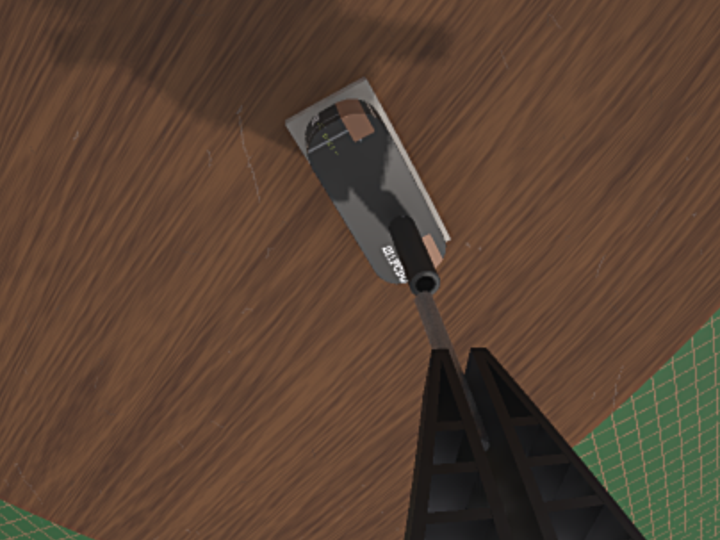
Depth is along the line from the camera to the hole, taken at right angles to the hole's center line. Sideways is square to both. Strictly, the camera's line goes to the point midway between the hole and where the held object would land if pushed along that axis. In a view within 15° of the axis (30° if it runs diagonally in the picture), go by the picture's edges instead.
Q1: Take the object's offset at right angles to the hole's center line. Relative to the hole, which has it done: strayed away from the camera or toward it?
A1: away

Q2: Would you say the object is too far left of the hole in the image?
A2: Yes
